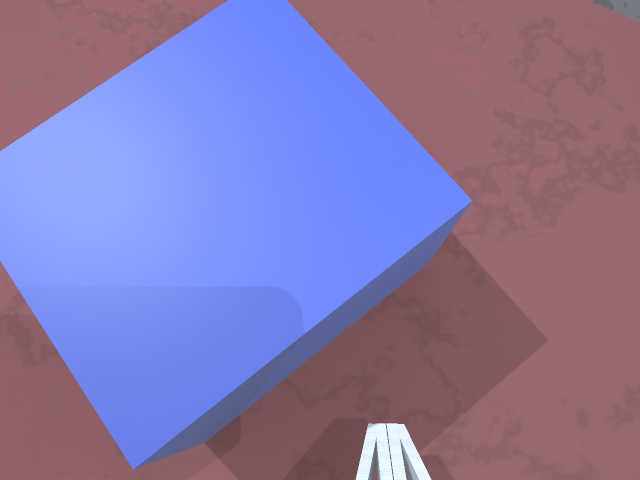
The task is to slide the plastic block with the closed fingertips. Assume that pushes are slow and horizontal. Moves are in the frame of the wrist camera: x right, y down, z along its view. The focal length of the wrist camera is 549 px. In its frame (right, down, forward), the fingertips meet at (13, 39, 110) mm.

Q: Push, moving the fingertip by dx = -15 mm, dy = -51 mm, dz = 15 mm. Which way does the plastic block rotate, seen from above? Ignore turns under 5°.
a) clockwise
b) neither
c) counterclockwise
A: c
